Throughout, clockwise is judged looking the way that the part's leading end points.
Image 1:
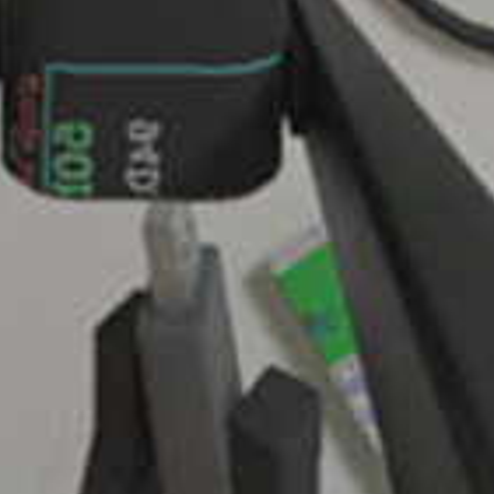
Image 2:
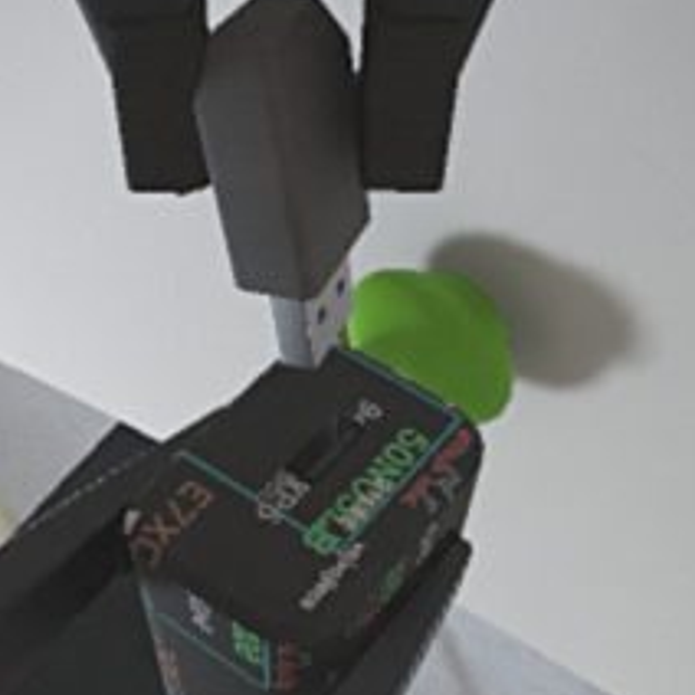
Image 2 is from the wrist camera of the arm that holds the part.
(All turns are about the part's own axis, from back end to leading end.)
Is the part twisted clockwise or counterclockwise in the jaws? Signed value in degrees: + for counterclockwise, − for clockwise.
-25
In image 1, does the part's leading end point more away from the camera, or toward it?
Toward
